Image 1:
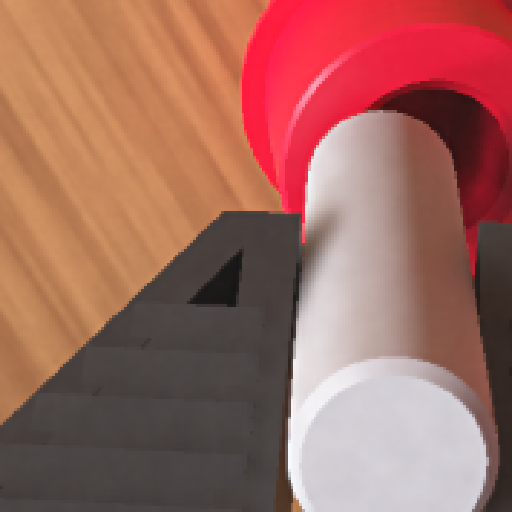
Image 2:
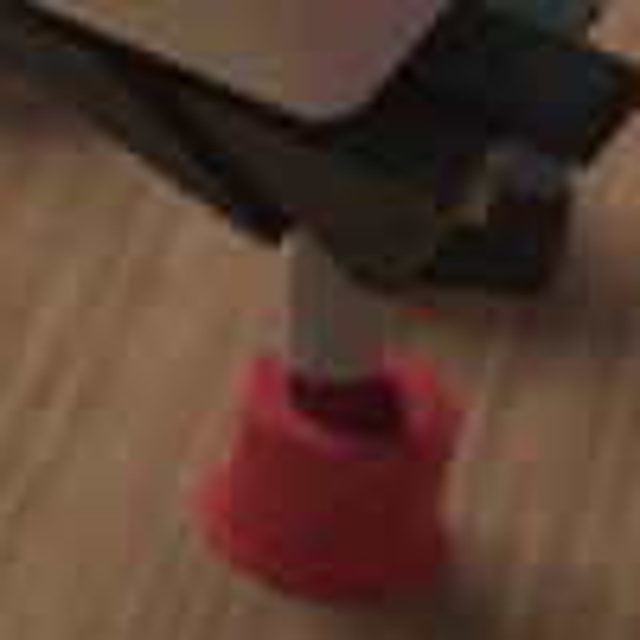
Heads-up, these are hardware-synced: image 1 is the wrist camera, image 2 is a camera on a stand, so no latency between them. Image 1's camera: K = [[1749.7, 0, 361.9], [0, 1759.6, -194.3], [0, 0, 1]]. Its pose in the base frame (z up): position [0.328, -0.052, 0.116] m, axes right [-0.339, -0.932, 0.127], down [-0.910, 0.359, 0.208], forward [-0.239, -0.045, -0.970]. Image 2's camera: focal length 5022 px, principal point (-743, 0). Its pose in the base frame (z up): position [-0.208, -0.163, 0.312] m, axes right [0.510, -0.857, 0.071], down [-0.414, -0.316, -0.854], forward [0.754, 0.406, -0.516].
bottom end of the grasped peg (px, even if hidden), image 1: (381, 179)
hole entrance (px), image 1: (431, 170)
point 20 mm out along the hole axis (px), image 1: (479, 289)
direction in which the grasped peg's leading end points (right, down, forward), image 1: [0.00, -0.15, 0.99]
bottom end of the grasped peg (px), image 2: (330, 363)
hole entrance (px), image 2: (353, 399)
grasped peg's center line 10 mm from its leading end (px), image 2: (341, 285)
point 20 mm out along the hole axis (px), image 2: (386, 254)
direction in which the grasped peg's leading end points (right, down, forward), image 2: [-0.04, 0.92, 0.40]
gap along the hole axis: 2.2 mm
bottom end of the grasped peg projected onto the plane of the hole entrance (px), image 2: (327, 379)
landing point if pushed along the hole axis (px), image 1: (377, 167)

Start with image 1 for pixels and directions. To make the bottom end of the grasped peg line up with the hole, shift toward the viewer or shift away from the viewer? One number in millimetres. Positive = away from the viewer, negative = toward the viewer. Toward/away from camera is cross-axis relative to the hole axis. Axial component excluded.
1.9

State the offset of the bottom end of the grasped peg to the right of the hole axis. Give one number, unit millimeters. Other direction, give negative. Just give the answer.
-4.0

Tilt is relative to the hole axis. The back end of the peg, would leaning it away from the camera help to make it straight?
Yes

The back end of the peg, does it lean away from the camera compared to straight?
No

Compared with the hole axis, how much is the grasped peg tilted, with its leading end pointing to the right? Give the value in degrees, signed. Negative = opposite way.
6

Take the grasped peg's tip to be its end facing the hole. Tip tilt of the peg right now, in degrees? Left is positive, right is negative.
-6°

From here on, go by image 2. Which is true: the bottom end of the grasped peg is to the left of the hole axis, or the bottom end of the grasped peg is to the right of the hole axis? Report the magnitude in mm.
left, 3.4 mm

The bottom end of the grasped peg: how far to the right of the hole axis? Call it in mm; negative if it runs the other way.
-3.4

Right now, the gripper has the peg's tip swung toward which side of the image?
Right

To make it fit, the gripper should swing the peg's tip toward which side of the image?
Left
